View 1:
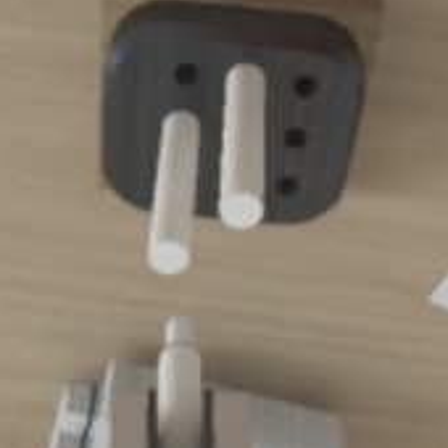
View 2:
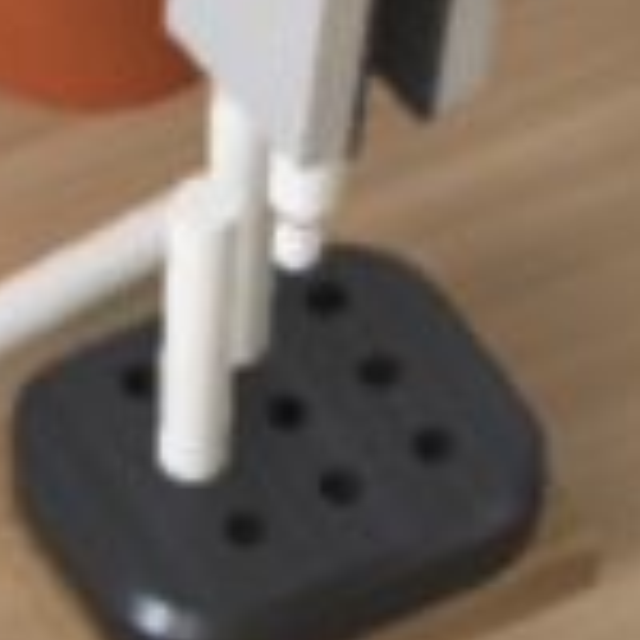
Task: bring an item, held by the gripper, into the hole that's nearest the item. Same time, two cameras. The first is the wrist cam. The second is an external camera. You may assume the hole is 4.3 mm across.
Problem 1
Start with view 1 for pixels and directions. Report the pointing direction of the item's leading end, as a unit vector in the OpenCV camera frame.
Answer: [0.00, -0.76, 0.65]
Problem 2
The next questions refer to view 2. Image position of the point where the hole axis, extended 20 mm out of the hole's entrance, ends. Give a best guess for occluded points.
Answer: (255, 392)
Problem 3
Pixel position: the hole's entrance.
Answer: (246, 528)
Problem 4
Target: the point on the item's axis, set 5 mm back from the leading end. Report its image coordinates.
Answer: (301, 214)
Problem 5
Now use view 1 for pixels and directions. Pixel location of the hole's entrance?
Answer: (177, 175)
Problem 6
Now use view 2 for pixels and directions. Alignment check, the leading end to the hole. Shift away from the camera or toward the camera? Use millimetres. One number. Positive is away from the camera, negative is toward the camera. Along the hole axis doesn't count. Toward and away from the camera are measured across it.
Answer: -0.7
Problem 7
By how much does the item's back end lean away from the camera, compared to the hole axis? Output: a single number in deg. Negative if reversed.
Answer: 2
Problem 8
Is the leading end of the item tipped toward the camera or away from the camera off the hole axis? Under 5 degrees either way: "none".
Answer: none
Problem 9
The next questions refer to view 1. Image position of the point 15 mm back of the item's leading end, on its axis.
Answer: (180, 392)
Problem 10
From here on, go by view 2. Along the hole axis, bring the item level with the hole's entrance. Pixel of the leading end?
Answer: (278, 523)
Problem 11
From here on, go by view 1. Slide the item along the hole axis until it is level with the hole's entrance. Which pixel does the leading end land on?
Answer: (192, 181)
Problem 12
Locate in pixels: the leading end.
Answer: (180, 325)
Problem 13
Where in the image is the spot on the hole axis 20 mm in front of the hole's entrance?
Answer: (170, 244)
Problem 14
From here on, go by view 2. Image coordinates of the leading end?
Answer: (296, 252)
